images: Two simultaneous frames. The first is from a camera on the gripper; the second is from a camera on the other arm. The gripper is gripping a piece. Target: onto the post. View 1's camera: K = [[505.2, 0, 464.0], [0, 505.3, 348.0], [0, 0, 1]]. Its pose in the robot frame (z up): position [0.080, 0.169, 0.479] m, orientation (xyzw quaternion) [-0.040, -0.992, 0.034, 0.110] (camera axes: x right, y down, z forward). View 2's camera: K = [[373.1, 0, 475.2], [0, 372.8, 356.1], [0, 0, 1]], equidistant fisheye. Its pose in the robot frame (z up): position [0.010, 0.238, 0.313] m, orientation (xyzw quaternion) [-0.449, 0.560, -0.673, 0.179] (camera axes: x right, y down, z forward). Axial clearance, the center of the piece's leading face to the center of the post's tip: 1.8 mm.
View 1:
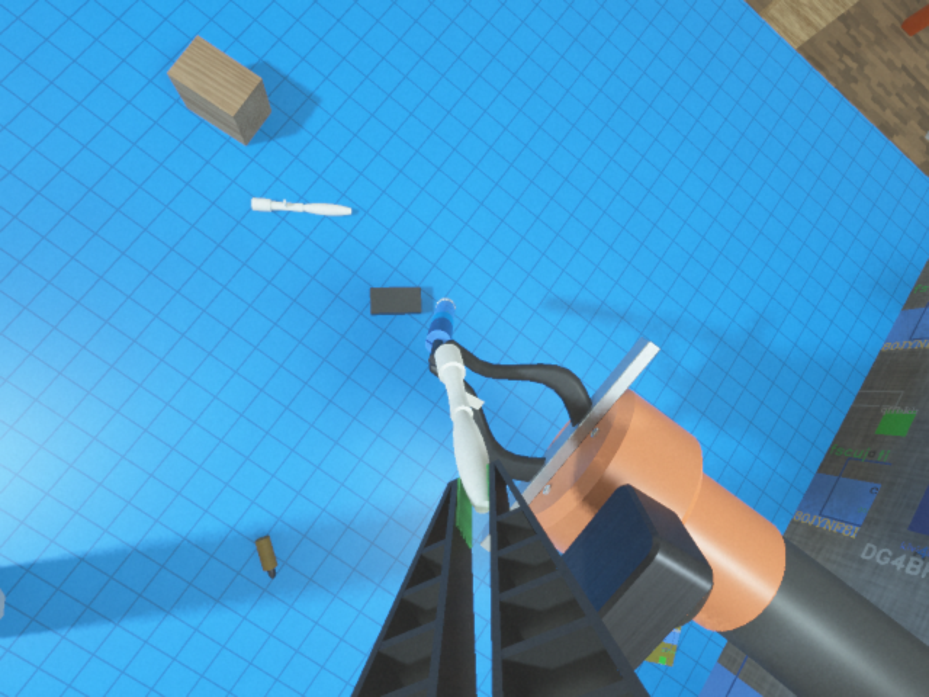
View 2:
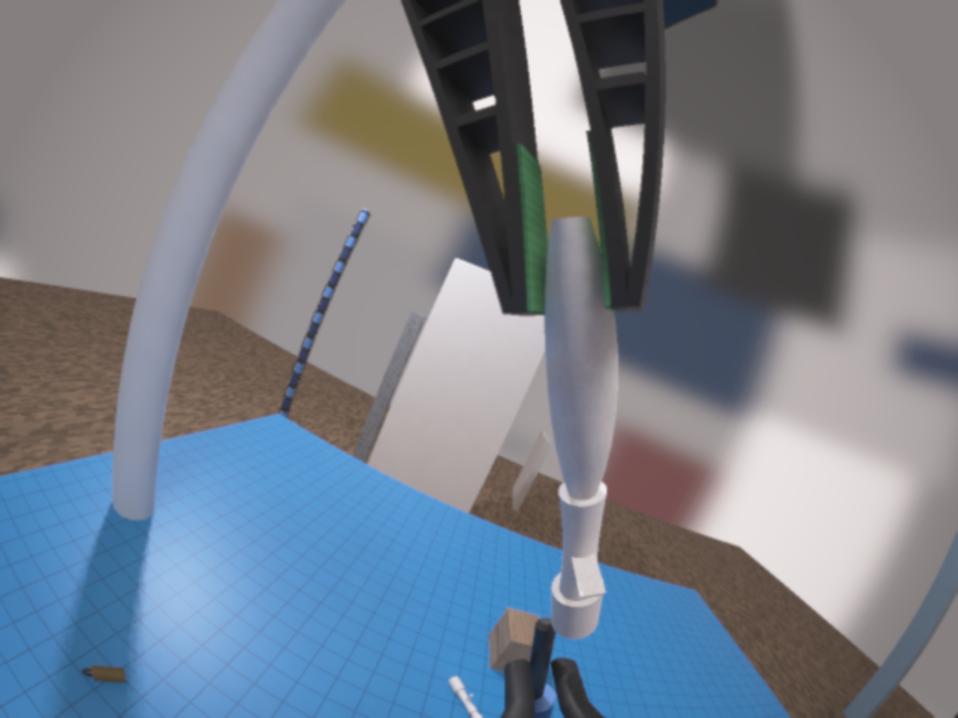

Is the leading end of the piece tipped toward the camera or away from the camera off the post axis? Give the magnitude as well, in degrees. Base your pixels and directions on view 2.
away, 18°
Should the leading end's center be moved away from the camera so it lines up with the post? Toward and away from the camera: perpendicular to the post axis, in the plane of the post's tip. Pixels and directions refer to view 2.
yes
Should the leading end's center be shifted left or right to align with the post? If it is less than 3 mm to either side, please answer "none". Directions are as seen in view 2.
left
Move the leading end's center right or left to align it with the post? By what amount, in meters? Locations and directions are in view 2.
left, 0.007 m
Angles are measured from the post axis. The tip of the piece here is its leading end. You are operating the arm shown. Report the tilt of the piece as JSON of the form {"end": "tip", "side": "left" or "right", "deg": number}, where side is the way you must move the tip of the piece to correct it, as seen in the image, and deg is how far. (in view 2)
{"end": "tip", "side": "left", "deg": 4}
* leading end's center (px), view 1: [447, 354]
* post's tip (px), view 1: [434, 361]
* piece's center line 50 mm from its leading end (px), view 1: [464, 427]
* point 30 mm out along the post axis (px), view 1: [429, 382]
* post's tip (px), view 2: [546, 620]
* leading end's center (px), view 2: [574, 620]
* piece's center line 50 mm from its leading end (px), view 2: [583, 456]
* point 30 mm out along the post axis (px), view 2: [559, 518]
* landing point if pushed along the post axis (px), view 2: [573, 626]
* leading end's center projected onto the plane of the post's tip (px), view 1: [447, 353]
